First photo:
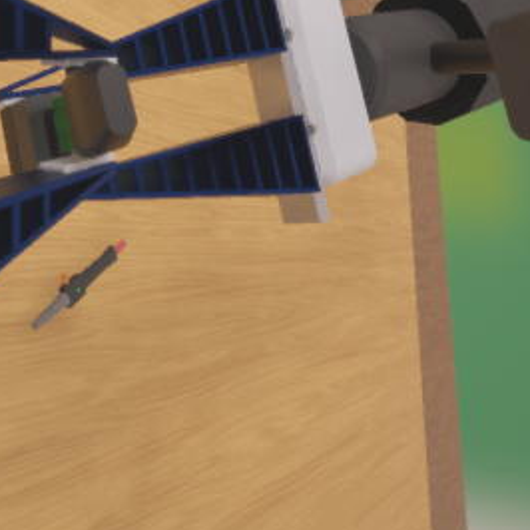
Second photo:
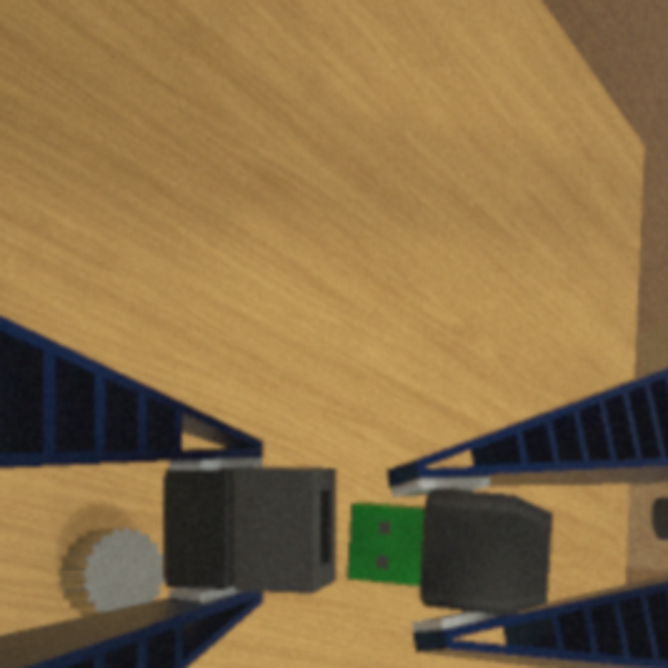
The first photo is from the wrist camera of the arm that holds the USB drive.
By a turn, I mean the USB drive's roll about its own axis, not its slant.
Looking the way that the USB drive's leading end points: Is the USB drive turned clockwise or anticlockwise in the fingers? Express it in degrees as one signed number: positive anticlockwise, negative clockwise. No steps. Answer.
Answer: 9
